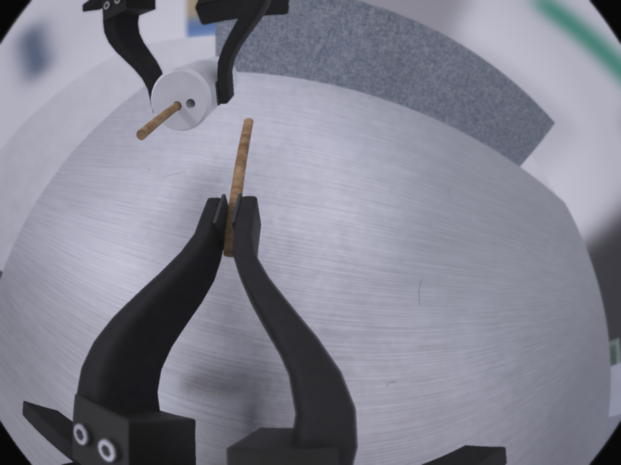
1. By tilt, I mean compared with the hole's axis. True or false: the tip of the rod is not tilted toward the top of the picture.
False
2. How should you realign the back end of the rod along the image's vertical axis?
Tilt it up
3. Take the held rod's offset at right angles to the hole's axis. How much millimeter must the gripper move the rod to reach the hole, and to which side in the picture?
32 mm to the left
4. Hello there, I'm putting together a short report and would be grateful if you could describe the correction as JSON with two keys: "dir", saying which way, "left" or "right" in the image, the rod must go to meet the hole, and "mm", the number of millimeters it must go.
{"dir": "left", "mm": 32}
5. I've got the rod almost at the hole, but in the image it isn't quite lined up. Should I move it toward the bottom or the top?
top
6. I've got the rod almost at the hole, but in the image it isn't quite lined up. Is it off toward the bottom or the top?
bottom
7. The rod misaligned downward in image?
Yes
